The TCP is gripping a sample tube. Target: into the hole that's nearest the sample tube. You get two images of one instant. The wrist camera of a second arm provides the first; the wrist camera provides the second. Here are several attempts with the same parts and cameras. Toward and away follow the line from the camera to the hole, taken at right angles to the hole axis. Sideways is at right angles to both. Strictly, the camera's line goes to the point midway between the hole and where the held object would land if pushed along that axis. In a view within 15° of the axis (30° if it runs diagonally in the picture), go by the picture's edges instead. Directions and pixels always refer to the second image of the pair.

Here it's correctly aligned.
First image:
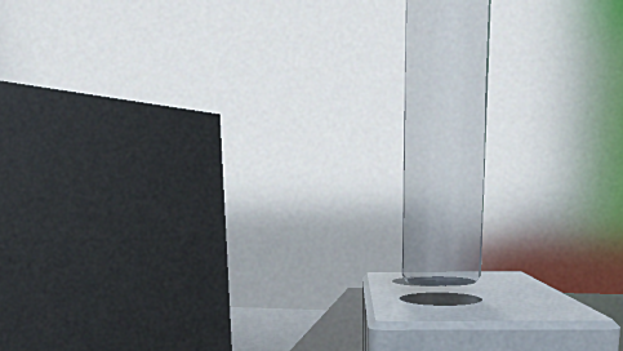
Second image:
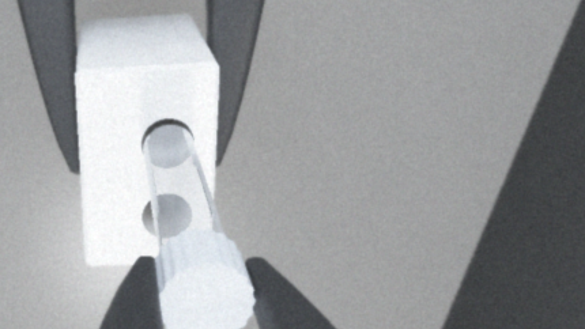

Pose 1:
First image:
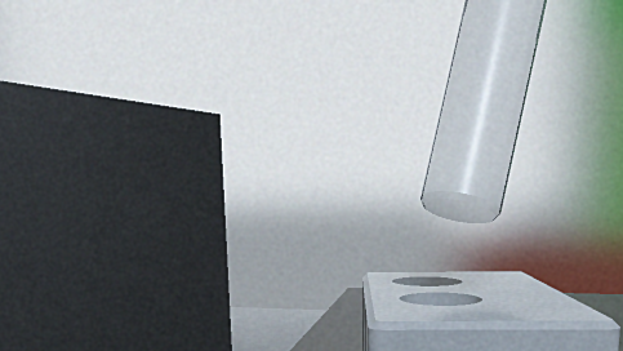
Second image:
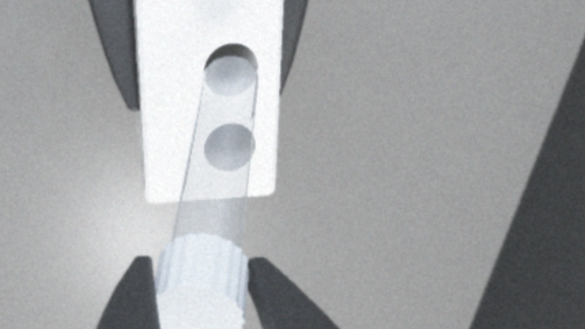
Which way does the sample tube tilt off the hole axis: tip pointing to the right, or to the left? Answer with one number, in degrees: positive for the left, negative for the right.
-20
